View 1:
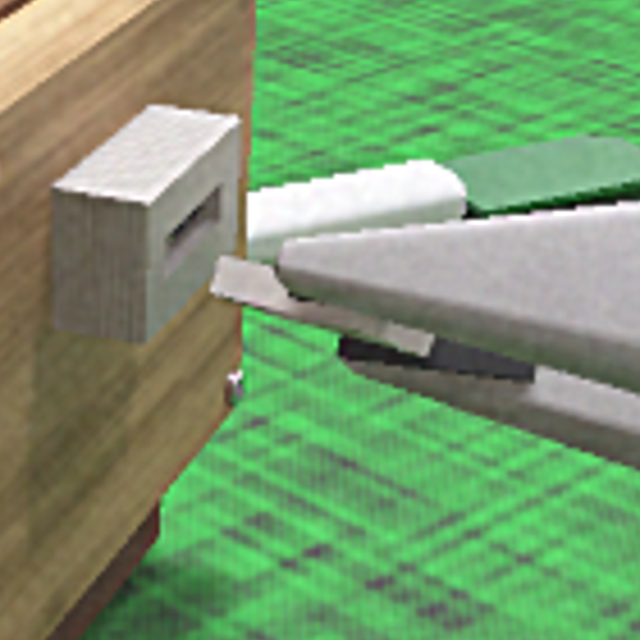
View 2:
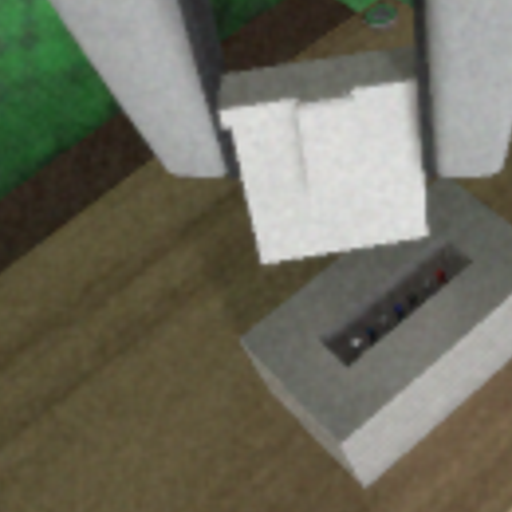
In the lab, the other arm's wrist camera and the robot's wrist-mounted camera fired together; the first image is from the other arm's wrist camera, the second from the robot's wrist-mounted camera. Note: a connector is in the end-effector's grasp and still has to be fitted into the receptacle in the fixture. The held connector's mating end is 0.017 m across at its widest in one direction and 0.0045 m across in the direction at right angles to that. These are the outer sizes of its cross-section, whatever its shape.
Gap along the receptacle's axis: 6 mm
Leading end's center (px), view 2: (341, 235)
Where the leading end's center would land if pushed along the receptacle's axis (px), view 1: (195, 276)
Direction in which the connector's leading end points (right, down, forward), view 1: [-0.85, -0.26, 0.46]
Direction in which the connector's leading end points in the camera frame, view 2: [0.00, 0.72, 0.69]
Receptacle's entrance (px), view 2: (395, 299)
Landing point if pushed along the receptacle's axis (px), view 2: (353, 268)
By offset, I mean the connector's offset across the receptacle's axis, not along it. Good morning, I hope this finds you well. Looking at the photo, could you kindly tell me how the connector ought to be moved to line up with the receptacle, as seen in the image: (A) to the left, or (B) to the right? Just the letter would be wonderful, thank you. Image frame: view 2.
B
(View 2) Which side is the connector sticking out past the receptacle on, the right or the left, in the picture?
left
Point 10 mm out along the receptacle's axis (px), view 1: (276, 242)
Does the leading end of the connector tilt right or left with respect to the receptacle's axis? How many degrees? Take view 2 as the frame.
Left, 8°
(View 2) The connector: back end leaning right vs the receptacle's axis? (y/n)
Yes
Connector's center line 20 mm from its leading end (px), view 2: (321, 86)
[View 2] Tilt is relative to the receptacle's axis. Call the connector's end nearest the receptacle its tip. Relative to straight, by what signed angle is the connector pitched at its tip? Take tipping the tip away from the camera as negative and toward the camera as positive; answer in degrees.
+3°
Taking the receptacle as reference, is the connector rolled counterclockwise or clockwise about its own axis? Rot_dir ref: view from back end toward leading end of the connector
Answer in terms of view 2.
Clockwise
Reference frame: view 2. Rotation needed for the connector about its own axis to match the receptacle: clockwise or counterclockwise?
Counterclockwise
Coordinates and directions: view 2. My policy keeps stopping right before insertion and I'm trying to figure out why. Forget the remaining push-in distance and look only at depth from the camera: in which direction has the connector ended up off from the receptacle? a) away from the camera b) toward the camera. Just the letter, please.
a
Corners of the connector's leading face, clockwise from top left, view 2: (258, 233), (418, 206), (426, 238), (262, 265)
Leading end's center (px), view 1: (243, 285)
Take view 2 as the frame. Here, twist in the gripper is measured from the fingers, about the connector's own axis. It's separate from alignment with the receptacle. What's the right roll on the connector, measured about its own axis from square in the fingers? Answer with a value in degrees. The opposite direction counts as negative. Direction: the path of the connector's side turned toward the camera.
13
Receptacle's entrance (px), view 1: (195, 228)
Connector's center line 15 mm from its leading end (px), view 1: (358, 313)
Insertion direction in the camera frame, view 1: [-0.92, -0.20, 0.34]
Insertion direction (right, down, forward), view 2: [0.11, 0.64, 0.76]
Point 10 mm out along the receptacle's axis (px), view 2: (378, 244)
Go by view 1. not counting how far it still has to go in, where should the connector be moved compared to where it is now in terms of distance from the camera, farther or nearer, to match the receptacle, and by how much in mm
nearer, 3 mm
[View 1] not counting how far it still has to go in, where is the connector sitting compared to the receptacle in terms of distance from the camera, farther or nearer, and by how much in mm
farther, 3 mm
